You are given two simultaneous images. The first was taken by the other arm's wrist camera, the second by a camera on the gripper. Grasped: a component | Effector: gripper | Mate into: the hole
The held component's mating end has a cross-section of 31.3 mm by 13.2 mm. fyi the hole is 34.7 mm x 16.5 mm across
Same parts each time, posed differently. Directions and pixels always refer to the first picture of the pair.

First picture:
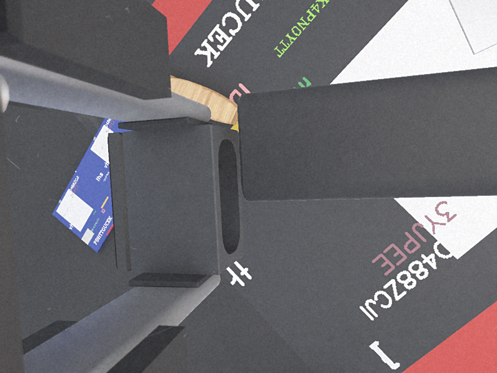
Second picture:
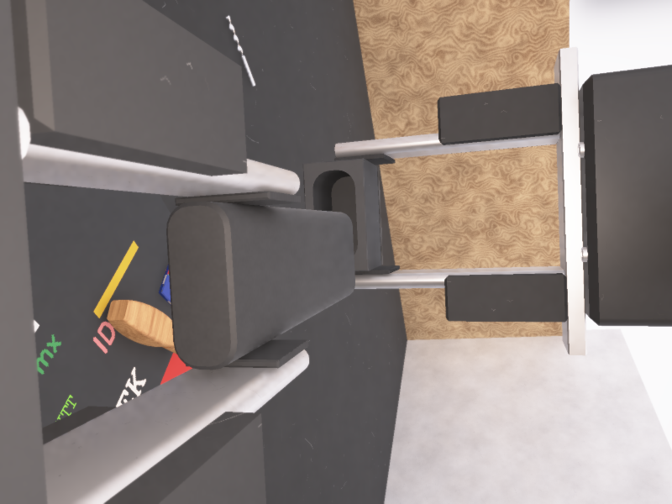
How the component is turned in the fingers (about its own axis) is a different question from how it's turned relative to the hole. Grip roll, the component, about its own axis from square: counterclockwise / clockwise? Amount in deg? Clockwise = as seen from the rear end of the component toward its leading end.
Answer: 0°

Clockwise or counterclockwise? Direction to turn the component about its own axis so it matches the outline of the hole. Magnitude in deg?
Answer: 0°

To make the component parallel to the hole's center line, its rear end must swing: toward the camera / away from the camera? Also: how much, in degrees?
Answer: 0°

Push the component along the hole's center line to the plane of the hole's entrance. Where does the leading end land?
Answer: [225, 149]

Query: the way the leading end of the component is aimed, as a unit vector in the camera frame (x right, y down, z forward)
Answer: [-0.96, 0.03, 0.29]

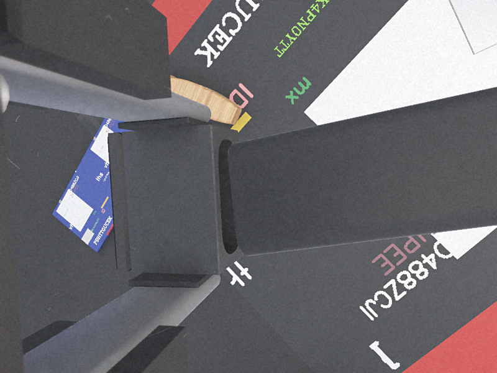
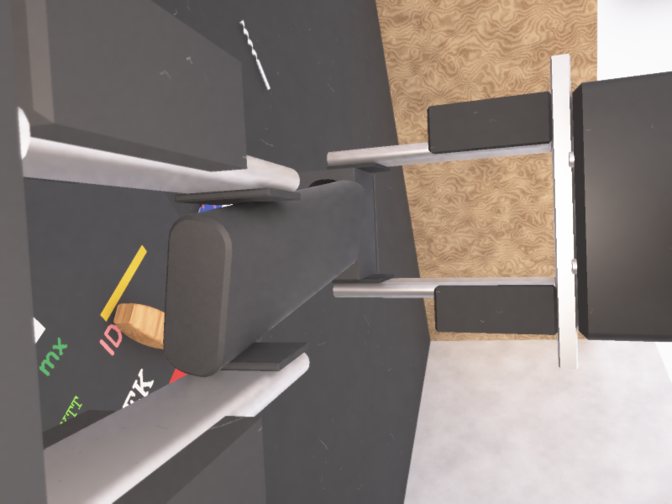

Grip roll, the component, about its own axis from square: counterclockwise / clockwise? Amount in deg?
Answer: 13° clockwise

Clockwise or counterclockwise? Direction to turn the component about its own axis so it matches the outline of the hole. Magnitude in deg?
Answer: 13° counterclockwise

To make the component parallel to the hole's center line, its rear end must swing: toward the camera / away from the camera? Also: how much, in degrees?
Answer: 1° away

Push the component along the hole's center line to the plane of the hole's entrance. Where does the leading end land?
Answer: [219, 200]

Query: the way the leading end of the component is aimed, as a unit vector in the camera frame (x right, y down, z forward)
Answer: [-0.94, 0.17, 0.30]

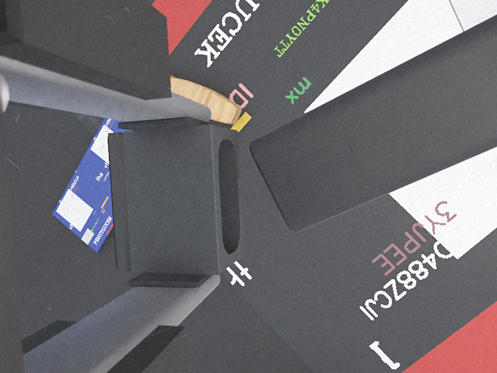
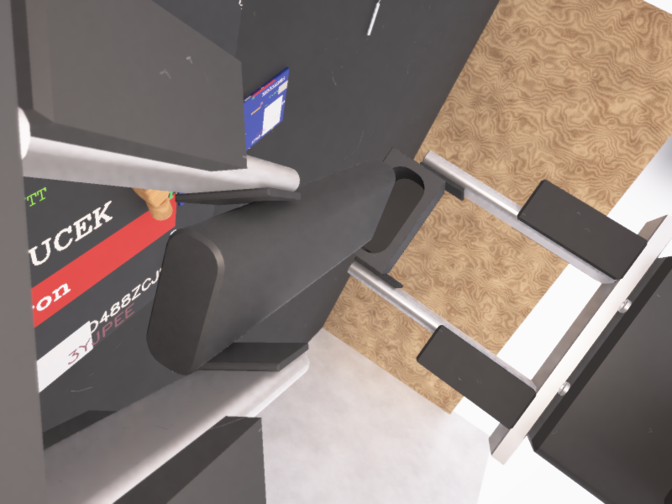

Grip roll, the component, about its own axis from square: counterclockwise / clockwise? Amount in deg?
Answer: 30° clockwise

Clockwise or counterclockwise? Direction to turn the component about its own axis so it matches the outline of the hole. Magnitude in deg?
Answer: 8° clockwise

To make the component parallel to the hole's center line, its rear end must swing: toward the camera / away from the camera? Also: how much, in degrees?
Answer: 1° away

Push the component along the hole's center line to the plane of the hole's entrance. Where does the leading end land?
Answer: [235, 188]

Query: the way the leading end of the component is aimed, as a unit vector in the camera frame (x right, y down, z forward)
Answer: [-0.87, 0.42, 0.27]

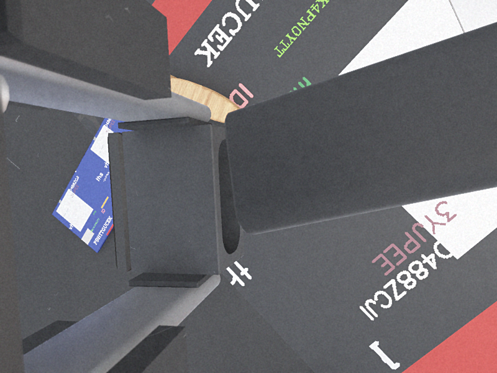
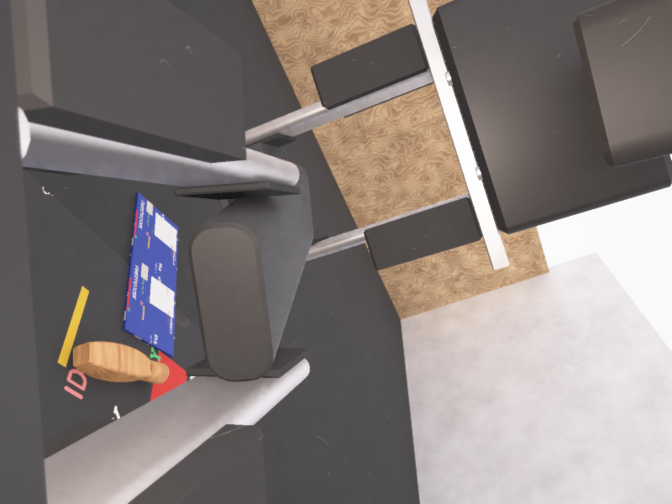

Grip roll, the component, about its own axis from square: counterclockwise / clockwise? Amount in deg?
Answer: 1° counterclockwise

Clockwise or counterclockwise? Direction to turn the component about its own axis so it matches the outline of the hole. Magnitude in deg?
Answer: 15° counterclockwise

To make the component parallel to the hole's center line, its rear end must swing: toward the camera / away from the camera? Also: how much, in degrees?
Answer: 7° away

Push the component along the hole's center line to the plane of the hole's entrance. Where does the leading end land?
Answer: [203, 174]

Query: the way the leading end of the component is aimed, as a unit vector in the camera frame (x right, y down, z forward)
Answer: [-0.89, 0.22, 0.39]
